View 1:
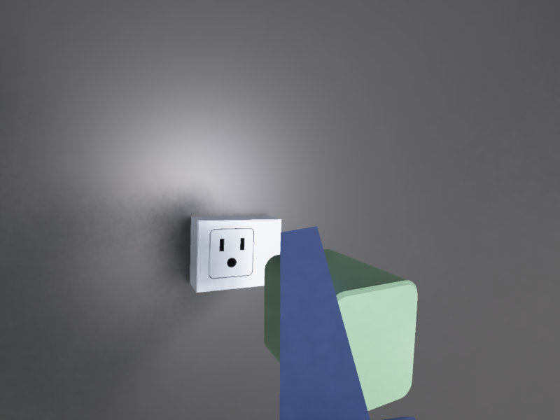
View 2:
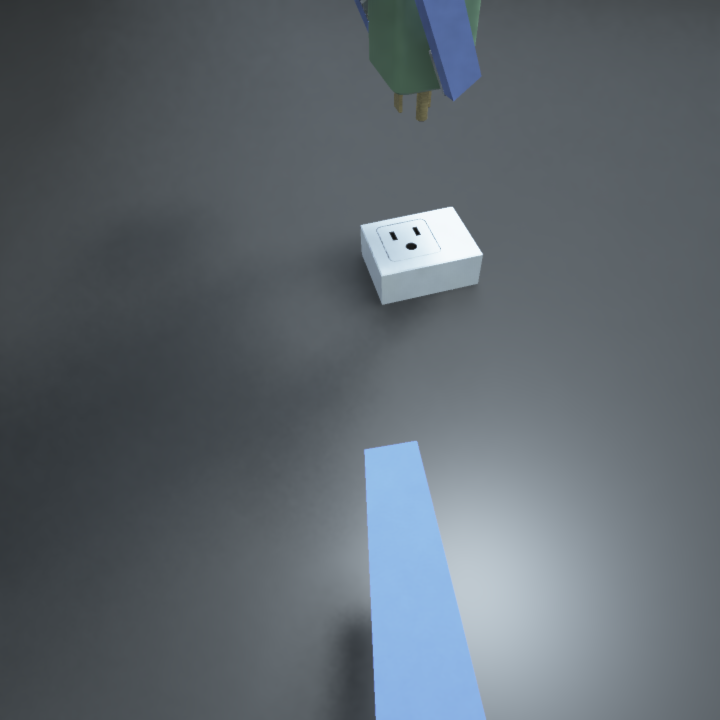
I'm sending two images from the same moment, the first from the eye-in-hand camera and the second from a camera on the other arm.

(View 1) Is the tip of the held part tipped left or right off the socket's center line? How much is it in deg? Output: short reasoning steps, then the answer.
Tip at (282, 284)
50 mm back along its center line: (354, 335)
If it were straight, that would be at (352, 333)
The difference has a component of 1.3 px right
At about 2.78 px/mm, that's 1.3 / 2.78 = 0.5 mm
Its tail end leans asin(0.5 / 50) = 1° that way, so its tip points left
=> left, 1 deg
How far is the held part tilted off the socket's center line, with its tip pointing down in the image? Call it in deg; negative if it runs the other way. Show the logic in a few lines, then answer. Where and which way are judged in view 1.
Tip at (282, 284)
50 mm back along its center line: (354, 335)
If it were straight, that would be at (352, 333)
The difference has a component of 3.0 px down in the image
At about 3.14 px/mm, that's 3.0 / 3.14 = 1.0 mm
Its tail end leans asin(1.0 / 50) = 1° that way, so its tip points up in the image
=> -1
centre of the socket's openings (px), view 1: (232, 253)
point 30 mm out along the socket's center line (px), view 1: (249, 265)
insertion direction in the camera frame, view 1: [-0.43, -0.11, 0.89]
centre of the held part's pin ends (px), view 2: (416, 112)
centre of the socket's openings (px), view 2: (407, 239)
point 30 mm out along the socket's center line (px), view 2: (409, 188)
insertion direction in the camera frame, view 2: [0.05, 0.63, 0.78]
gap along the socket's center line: 65.6 mm
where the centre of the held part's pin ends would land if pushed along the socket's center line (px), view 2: (412, 238)
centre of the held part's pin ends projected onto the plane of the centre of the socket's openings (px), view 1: (236, 252)
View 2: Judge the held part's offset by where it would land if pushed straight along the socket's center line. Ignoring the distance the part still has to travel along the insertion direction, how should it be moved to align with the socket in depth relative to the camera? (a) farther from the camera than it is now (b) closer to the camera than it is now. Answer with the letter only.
b
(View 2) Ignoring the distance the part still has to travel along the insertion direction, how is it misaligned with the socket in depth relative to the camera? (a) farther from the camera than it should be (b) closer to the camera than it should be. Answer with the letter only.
a
